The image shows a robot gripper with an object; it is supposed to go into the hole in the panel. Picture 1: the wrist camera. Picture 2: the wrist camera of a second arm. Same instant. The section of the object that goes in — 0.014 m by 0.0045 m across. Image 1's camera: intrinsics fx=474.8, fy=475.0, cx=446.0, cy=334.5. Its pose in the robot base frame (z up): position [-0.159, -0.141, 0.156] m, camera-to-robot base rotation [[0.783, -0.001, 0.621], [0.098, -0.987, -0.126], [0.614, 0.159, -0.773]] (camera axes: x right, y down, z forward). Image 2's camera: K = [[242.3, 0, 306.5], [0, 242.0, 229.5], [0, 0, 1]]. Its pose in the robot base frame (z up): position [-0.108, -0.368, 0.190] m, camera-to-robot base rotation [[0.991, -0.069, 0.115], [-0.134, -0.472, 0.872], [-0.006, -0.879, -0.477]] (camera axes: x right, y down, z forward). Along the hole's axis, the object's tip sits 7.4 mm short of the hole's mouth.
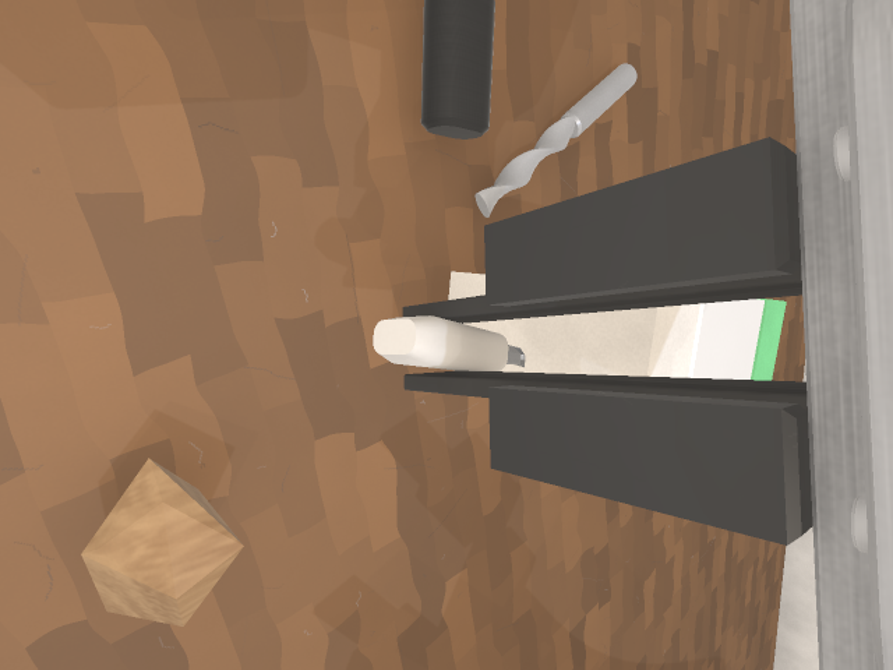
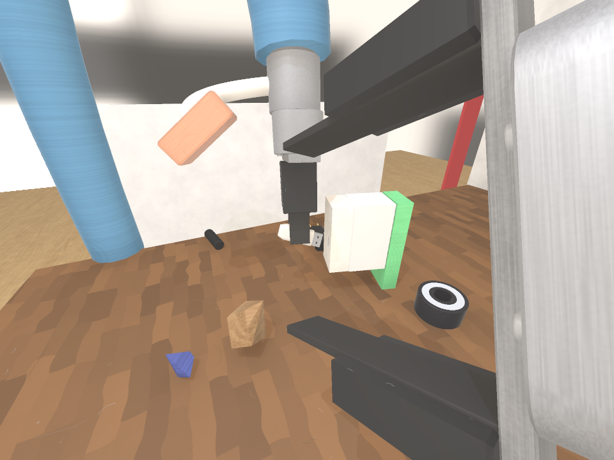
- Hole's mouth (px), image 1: (506, 353)
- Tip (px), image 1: (498, 355)
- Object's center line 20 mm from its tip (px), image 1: (458, 348)
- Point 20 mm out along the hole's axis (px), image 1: (454, 355)
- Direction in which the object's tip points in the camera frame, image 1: [0.57, 0.12, 0.81]
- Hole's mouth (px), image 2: (328, 243)
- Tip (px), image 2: (321, 240)
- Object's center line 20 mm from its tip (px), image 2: (302, 235)
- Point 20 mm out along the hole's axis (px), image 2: (308, 244)
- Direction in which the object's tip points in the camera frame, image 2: [0.97, 0.24, 0.09]
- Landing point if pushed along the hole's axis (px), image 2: (328, 239)
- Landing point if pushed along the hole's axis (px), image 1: (516, 355)
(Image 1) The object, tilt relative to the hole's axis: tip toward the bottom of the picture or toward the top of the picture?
Down
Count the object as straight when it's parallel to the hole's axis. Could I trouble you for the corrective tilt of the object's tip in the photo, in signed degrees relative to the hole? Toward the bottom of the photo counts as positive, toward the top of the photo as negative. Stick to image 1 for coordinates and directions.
-6°
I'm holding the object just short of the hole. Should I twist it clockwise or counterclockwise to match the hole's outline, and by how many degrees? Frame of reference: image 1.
Clockwise, 11 degrees.
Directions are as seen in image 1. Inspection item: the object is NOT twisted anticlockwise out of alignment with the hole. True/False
False
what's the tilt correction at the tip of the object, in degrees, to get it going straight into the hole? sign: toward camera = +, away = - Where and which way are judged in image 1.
+17°
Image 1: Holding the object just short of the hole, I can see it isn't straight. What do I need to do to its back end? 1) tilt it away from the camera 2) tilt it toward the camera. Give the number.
1
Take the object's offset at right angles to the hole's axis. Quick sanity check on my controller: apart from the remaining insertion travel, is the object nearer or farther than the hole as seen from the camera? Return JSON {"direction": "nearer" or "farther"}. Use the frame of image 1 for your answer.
{"direction": "nearer"}
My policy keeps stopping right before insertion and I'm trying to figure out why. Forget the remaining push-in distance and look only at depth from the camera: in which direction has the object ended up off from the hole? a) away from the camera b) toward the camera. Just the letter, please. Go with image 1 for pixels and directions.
b
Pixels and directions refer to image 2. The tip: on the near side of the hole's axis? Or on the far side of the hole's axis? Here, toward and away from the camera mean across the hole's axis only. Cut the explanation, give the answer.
Near side
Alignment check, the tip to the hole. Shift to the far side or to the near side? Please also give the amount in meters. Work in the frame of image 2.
0.0018 m to the far side
